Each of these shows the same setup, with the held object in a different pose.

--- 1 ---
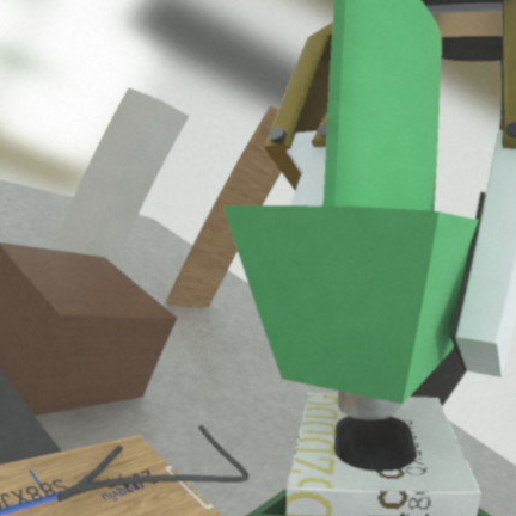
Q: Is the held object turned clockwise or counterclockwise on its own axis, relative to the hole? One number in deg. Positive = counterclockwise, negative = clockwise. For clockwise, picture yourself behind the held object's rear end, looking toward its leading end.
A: -24
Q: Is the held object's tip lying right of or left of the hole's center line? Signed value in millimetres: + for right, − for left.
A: -0.2
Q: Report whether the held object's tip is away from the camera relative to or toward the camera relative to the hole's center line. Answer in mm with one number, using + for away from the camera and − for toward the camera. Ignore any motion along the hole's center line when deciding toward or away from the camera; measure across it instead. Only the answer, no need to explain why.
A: 2.4
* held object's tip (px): (376, 400)

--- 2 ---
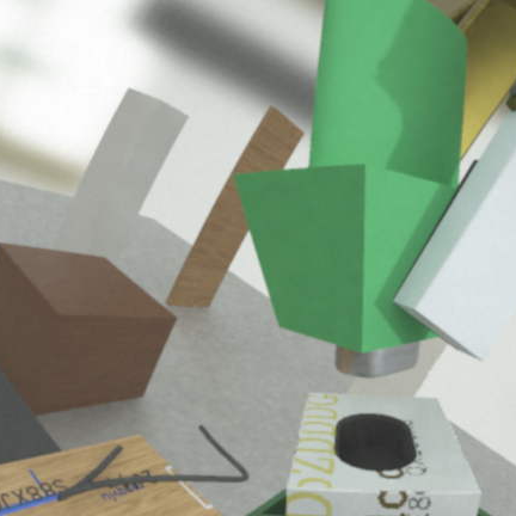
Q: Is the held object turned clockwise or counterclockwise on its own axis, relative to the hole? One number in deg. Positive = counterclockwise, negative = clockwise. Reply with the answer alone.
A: -43
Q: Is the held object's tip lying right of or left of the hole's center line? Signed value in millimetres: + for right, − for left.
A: -0.5
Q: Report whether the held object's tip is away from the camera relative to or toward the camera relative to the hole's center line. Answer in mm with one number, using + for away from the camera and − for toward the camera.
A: 9.4
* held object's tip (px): (377, 365)

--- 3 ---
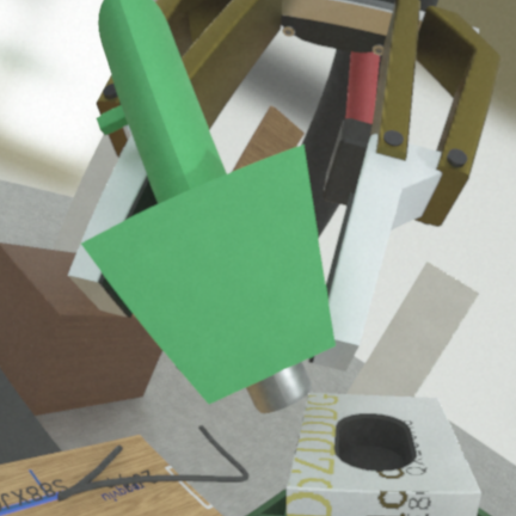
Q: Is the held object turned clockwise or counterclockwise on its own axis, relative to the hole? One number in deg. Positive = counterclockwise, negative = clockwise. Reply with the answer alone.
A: 15
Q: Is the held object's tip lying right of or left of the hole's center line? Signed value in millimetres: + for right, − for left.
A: -19.7
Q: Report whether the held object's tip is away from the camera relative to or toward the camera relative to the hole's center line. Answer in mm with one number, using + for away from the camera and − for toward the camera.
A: -0.1
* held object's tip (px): (282, 392)

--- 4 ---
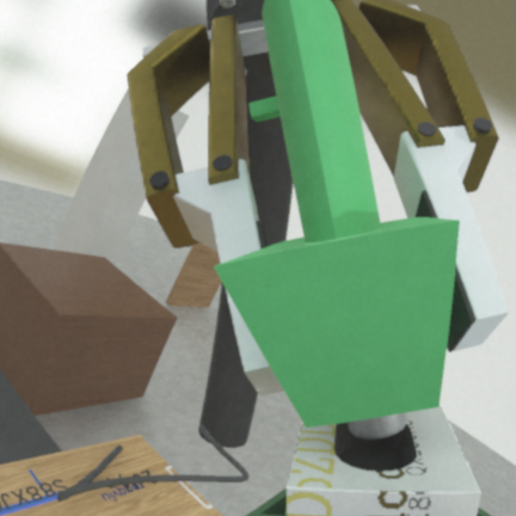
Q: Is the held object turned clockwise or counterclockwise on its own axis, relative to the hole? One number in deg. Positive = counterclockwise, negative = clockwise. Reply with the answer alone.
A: -2
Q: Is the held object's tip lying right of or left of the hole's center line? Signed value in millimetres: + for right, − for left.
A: 0.4
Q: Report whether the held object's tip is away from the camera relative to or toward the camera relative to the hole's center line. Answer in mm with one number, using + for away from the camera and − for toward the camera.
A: 1.9
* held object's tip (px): (378, 415)

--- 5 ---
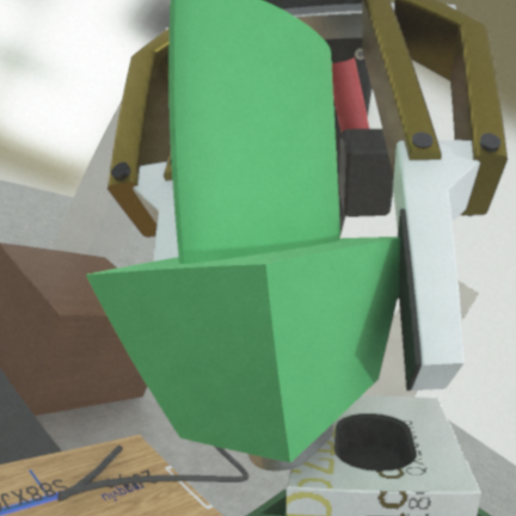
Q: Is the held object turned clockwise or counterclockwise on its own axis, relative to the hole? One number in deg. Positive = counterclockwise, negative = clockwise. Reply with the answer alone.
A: -23
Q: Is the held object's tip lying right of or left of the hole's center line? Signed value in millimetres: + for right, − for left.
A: -16.8
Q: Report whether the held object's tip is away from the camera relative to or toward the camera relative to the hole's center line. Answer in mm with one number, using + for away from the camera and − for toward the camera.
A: -6.1
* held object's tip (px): (293, 444)

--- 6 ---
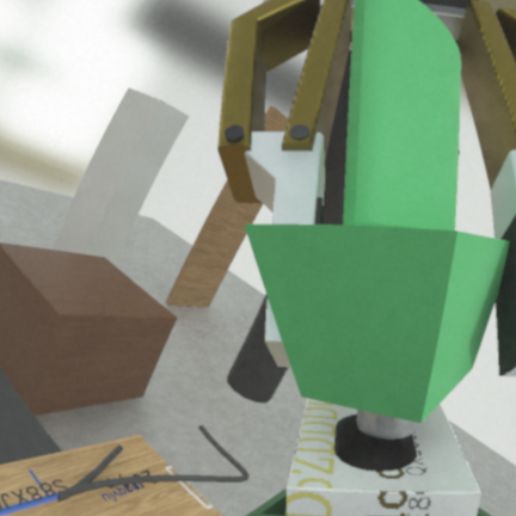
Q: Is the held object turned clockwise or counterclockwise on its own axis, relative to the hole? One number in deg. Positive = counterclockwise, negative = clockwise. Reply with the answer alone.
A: -27
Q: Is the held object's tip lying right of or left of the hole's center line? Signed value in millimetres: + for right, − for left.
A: 4.2
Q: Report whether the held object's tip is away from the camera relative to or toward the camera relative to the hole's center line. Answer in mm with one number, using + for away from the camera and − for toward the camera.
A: 1.1
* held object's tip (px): (395, 419)

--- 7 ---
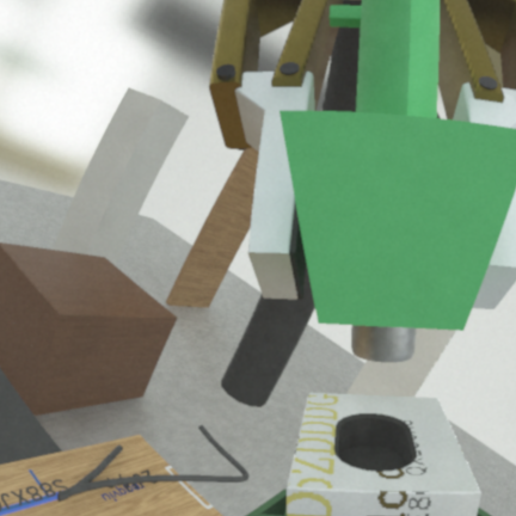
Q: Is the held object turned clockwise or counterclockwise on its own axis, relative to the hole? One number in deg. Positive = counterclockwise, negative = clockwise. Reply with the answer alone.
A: 0
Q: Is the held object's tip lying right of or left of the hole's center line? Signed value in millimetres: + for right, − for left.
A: 0.0
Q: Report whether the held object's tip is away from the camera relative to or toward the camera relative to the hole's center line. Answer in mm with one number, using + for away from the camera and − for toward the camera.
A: 0.0
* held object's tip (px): (380, 346)

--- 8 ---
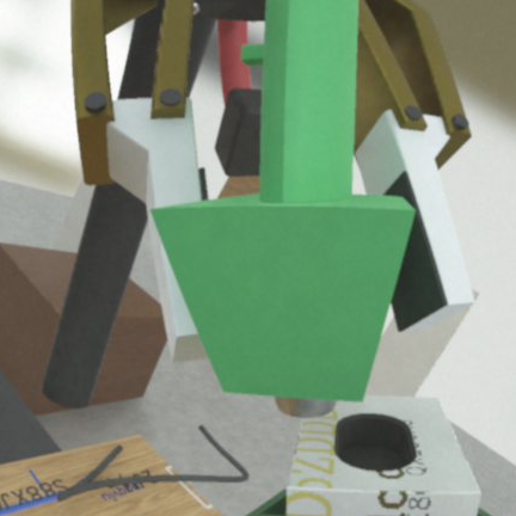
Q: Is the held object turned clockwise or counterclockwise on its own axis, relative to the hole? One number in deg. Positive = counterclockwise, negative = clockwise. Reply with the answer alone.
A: -4
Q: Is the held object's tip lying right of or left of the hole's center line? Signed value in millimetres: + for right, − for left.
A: -14.0
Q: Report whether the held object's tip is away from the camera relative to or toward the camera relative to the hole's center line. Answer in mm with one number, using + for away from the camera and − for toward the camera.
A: -0.7
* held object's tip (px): (310, 392)
